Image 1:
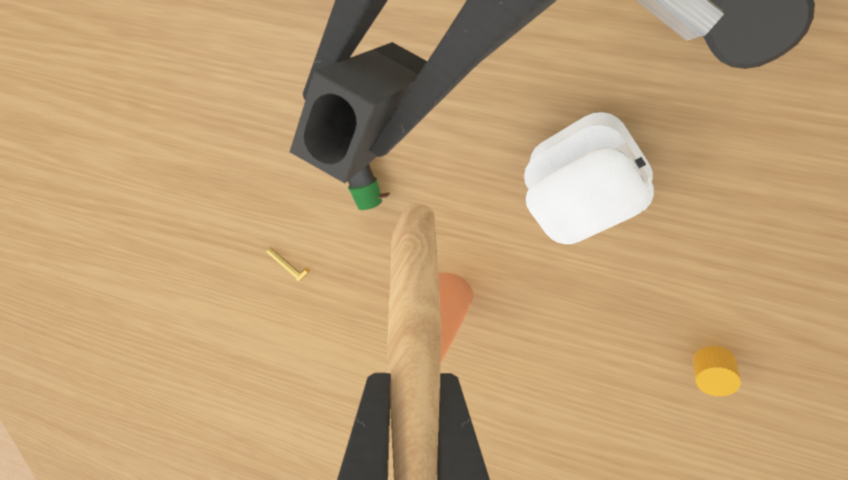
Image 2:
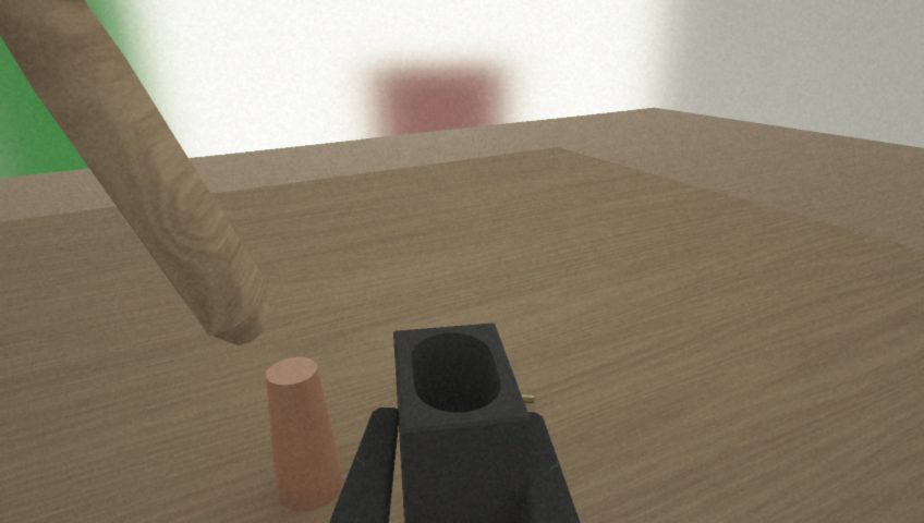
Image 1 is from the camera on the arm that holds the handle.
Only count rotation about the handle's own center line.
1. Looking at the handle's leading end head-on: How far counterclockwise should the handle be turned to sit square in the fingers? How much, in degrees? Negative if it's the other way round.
-21

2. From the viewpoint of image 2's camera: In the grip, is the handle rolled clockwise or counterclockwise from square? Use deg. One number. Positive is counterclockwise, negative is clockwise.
-21

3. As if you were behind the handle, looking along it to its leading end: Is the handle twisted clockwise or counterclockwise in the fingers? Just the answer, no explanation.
clockwise

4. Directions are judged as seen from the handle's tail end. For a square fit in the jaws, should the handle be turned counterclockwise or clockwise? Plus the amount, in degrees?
counterclockwise, 21°
